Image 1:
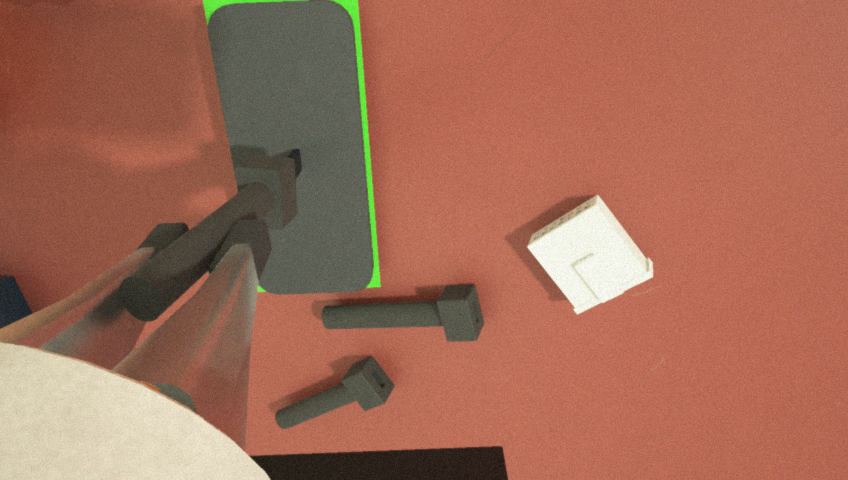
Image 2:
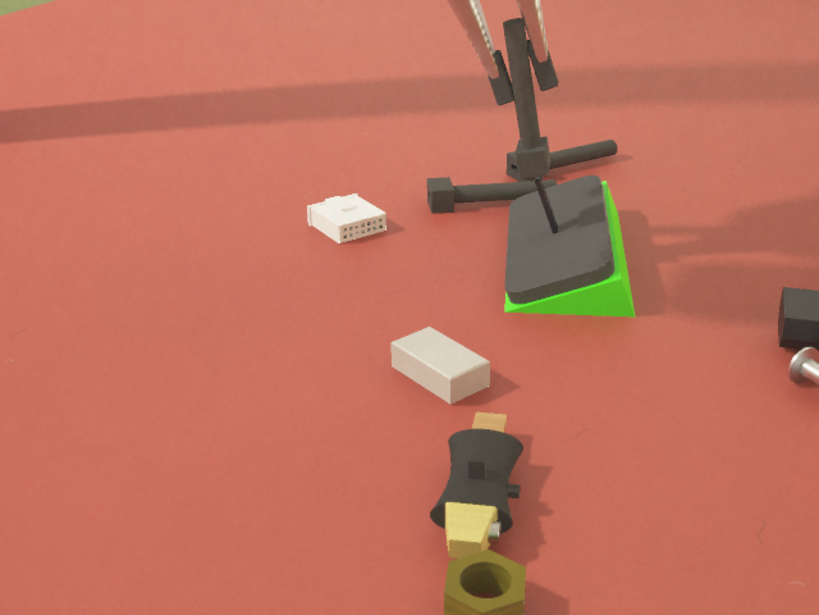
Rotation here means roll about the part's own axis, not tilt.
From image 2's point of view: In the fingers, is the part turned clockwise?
Yes

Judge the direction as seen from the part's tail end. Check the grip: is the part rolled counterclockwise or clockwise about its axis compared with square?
Clockwise
